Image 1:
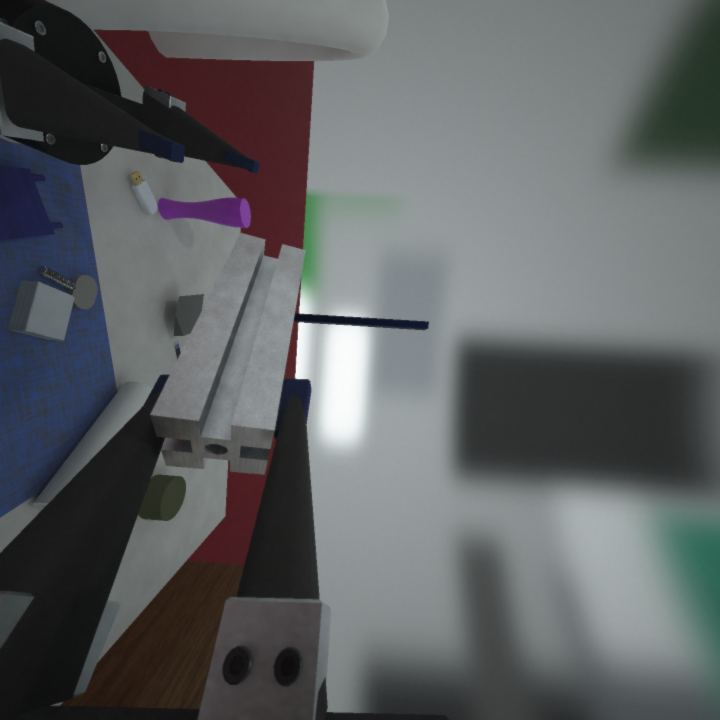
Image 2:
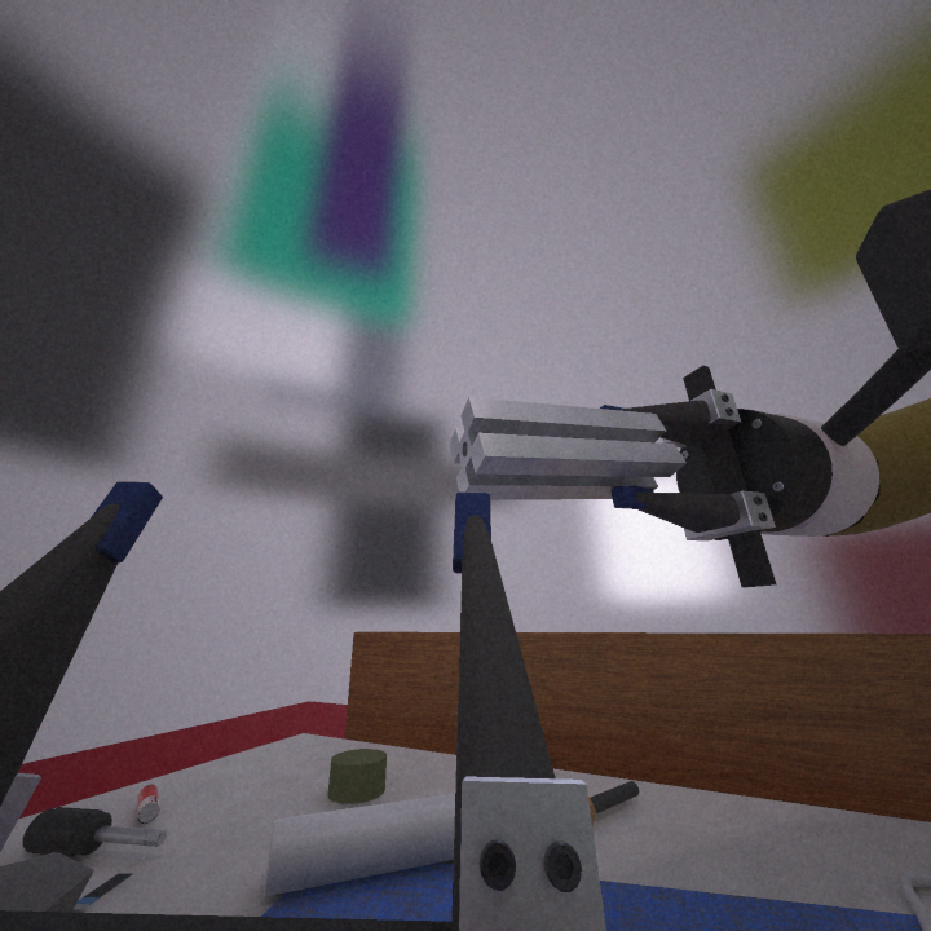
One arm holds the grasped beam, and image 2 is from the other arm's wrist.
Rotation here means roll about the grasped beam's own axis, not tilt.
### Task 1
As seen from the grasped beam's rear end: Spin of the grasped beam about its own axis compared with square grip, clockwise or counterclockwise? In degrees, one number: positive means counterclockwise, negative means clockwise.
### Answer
-16.1
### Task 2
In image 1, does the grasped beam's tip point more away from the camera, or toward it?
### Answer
Away
